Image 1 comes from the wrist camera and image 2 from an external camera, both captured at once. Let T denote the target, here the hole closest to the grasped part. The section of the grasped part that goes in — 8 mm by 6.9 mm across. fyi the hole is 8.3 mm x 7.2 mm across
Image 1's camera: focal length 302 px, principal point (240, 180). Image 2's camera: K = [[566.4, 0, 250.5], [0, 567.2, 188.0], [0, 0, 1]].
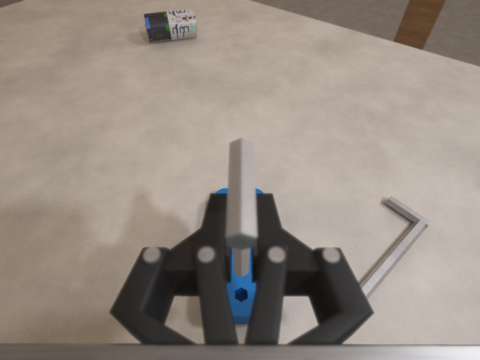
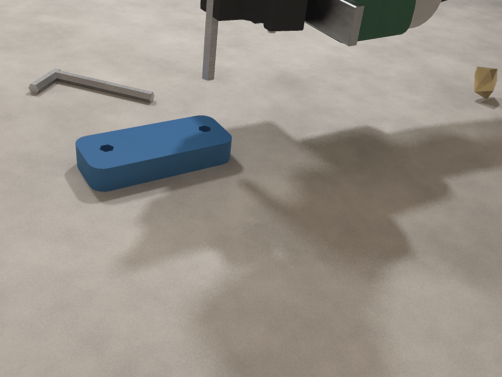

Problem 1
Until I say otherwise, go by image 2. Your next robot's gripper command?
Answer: It's lined up and straight, so guide it straight in.
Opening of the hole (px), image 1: (241, 294)
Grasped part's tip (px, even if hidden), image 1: (241, 269)
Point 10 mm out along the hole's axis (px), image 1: (241, 287)
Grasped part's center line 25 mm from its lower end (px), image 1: (241, 244)
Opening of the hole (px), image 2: (204, 128)
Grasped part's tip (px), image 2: (208, 78)
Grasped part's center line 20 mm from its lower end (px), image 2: (210, 44)
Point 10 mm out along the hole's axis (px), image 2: (205, 114)
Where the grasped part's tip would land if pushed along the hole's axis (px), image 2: (204, 128)
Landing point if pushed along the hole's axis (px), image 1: (241, 294)
